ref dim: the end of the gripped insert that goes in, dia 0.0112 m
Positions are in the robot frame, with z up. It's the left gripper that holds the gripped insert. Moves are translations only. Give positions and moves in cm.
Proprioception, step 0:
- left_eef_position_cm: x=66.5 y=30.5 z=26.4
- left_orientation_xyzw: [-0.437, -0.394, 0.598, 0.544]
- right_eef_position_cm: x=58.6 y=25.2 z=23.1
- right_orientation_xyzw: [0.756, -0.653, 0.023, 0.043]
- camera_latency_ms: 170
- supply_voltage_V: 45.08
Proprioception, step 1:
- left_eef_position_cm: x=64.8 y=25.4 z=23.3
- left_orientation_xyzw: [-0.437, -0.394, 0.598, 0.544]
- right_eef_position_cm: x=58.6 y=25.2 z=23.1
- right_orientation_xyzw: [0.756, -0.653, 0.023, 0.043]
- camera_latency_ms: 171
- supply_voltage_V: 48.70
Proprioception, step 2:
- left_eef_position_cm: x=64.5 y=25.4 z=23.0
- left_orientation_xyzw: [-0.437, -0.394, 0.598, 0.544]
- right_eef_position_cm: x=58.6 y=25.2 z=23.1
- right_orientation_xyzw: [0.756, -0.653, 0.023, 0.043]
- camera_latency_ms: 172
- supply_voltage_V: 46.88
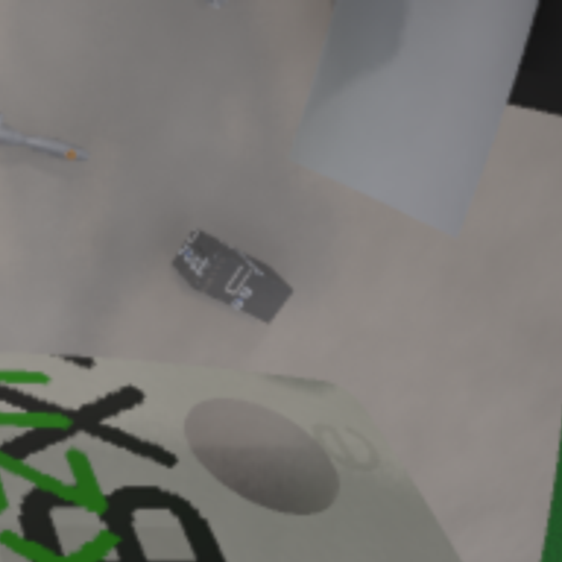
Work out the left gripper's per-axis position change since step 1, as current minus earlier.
x=-0.3 y=0.0 z=-0.3
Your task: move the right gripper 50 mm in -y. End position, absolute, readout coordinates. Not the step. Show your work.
Now at x=58.6 y=25.2 z=23.1
Move by x=0.0 y=-5.0 z=0.0
x: 58.6 + 0.0 = 58.6
y: 25.2 - 5.0 = 20.2
z: 23.1 + 0.0 = 23.1
Final answer: x=58.6 y=20.2 z=23.1
